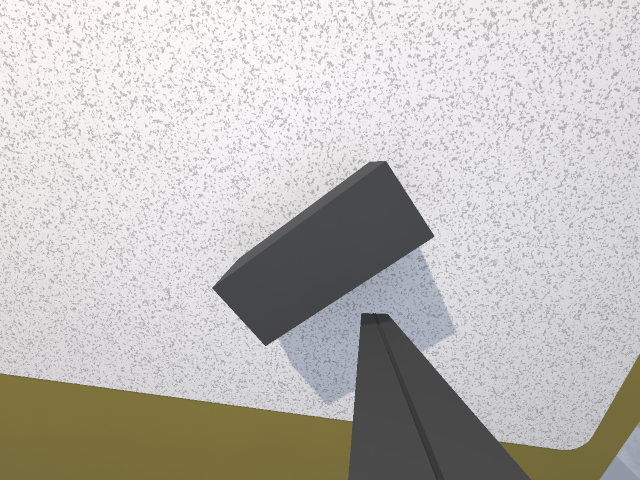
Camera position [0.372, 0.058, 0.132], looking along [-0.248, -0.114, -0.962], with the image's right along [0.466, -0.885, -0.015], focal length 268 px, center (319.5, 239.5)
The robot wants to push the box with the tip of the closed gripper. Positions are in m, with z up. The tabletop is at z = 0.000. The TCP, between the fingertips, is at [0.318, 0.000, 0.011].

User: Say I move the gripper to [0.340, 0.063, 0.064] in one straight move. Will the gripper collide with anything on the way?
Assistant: Yes.
